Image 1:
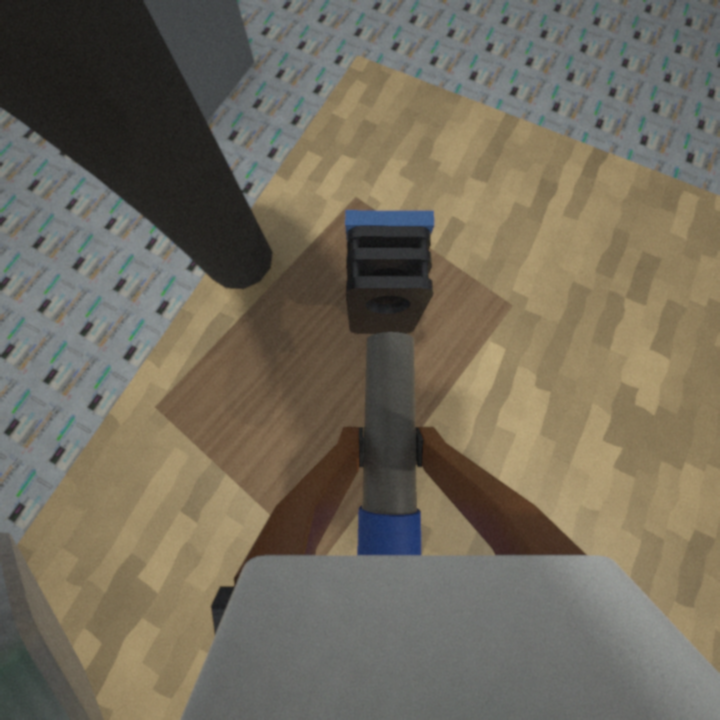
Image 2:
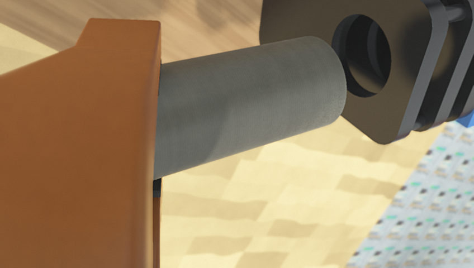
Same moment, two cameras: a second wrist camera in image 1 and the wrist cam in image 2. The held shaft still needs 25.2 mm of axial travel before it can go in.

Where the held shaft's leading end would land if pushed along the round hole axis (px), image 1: (389, 300)
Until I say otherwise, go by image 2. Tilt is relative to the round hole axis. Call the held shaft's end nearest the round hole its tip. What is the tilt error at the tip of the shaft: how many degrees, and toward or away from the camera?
2° away from the camera
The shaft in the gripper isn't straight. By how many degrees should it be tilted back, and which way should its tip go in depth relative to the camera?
2°, tip toward the camera
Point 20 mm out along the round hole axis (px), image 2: (312, 67)
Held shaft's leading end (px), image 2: (313, 82)
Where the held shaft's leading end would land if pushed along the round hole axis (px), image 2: (373, 66)
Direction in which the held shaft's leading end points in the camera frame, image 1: [0.03, -0.97, 0.26]
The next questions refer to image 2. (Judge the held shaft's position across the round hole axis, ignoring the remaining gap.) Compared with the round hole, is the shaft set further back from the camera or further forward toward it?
Further forward
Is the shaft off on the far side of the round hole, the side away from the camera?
No
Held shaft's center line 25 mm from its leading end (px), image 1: (389, 382)
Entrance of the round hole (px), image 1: (387, 305)
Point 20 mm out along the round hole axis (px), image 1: (388, 335)
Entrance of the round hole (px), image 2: (359, 56)
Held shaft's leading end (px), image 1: (390, 340)
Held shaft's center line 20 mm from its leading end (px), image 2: (260, 95)
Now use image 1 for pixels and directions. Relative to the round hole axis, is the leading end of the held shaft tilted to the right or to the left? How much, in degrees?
1° right
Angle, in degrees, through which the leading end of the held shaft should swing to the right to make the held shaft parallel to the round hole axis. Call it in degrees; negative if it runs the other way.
-1
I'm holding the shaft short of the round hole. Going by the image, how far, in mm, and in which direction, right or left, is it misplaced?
1 mm, right
